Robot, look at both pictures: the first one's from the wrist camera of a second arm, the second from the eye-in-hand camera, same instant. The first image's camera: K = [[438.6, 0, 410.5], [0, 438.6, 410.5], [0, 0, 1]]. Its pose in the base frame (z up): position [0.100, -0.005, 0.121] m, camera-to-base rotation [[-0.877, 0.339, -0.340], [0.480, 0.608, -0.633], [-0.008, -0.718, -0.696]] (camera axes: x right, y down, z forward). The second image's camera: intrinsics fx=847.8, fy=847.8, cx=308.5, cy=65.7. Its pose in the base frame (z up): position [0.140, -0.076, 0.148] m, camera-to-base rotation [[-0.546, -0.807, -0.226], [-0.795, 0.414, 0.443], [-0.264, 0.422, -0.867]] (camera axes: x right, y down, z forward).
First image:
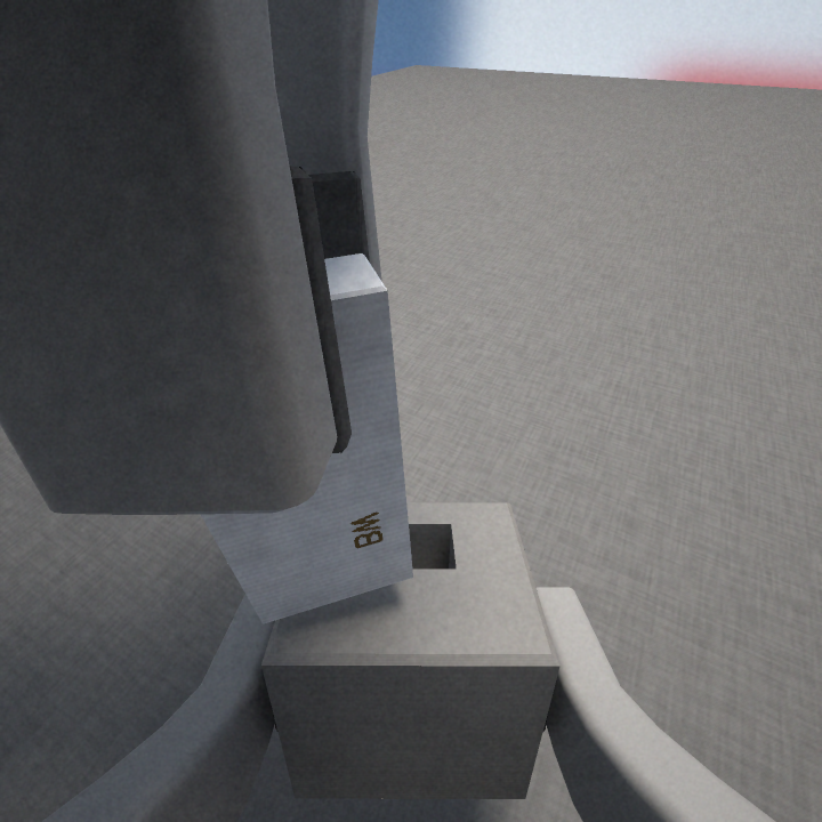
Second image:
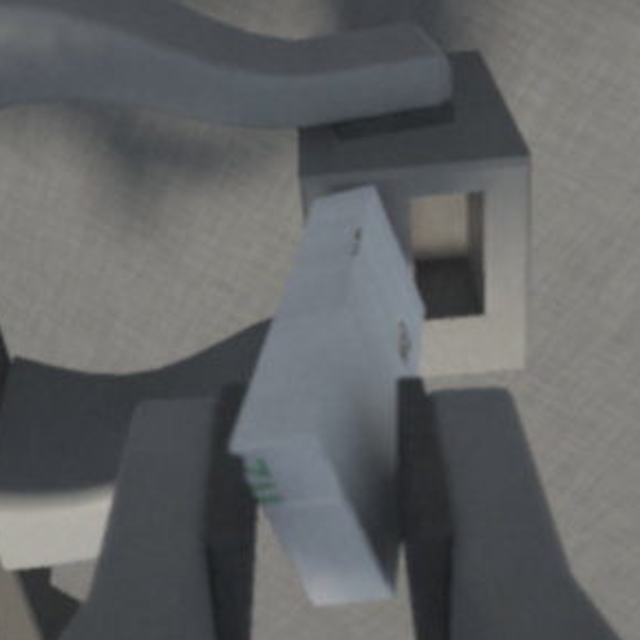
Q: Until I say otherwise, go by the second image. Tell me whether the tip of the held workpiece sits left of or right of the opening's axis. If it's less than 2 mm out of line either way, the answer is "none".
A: Left
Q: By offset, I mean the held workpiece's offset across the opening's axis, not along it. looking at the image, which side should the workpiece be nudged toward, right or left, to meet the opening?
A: right
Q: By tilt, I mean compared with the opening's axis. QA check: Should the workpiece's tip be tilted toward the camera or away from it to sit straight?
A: The tip should be tilted 4° toward the camera.
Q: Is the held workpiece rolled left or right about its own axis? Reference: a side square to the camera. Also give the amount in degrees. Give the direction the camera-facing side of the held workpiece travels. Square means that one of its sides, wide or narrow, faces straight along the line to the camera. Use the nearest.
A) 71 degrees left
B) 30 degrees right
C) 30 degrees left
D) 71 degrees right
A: C
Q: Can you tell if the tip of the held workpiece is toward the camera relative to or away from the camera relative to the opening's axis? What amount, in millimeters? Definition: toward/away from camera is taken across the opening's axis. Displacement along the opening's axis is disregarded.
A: Toward, 6.7 mm
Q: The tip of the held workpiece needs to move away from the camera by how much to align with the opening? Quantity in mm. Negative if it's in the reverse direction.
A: 6.7
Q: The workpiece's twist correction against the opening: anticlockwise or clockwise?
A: The twist correction is clockwise.
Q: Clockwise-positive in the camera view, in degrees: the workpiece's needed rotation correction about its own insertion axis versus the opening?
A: 17°
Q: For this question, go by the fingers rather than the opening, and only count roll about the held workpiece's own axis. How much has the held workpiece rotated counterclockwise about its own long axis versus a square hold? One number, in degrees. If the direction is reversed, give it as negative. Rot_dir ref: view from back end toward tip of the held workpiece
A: 20
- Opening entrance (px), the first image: x=388, y=545
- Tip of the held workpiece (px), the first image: x=335, y=573
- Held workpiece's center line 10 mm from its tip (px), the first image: x=320, y=521
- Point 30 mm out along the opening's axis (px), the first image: x=382, y=342
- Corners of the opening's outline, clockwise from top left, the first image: x=327, y=523, x=451, y=524, x=456, y=569, x=316, y=568
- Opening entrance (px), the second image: x=448, y=259
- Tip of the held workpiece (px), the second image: x=370, y=253
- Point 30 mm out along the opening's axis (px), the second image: x=505, y=470
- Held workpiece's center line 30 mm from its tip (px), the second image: x=325, y=468
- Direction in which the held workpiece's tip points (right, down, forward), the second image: [0.19, -0.38, 0.90]
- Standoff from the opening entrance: 4.9 mm
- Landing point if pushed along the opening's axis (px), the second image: x=367, y=228
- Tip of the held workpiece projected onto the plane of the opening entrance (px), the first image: x=338, y=602
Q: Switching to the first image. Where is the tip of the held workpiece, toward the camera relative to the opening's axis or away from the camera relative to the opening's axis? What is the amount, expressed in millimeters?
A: Toward, 8.7 mm
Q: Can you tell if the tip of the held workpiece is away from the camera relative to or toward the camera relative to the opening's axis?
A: Toward
